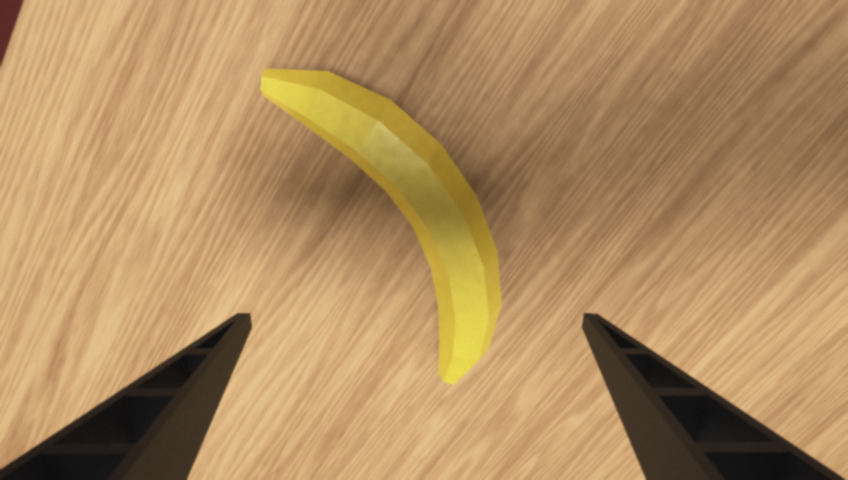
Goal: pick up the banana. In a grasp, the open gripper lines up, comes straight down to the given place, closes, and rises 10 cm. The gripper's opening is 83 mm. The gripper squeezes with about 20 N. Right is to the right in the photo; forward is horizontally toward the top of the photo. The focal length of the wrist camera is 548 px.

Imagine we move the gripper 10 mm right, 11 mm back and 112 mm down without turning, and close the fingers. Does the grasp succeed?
No

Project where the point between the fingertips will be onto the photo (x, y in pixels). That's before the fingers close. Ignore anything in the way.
(440, 215)
